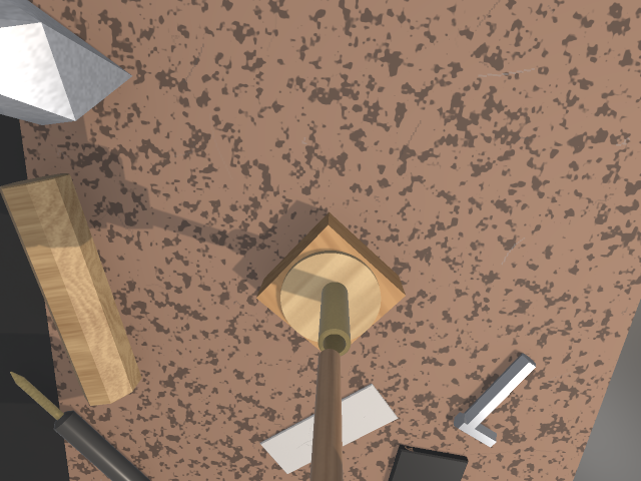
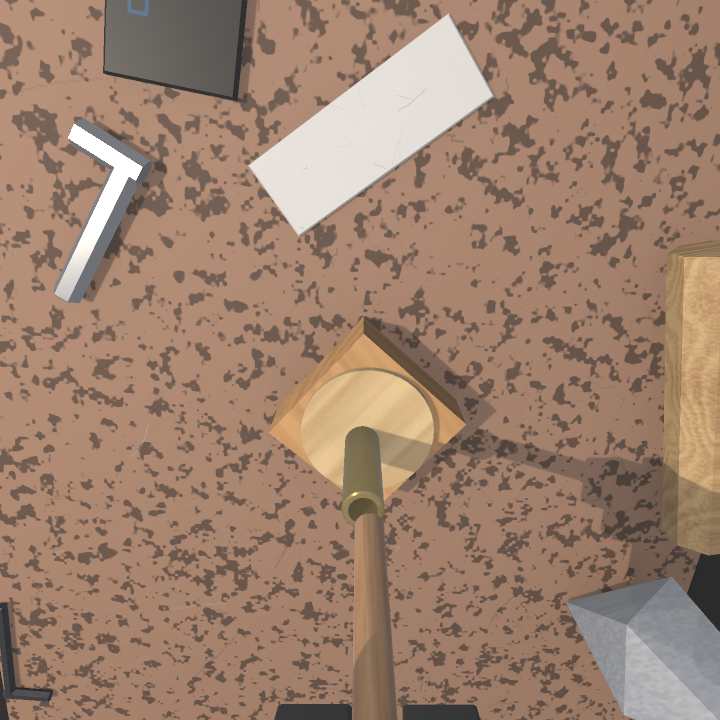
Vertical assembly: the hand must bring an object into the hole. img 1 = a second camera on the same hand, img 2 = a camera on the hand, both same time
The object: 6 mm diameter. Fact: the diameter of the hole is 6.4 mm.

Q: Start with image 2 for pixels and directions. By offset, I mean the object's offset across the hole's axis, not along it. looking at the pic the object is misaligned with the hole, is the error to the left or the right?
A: to the right
